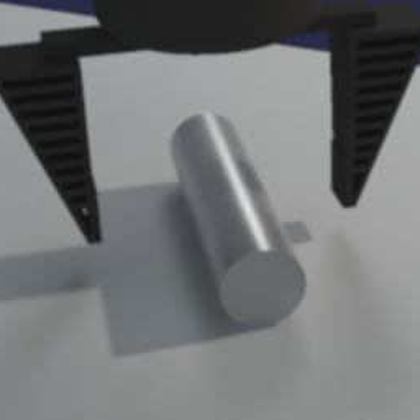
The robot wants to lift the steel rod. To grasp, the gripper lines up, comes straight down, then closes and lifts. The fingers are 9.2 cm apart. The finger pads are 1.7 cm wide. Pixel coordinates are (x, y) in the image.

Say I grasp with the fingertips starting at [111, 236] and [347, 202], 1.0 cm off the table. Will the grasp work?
Yes.
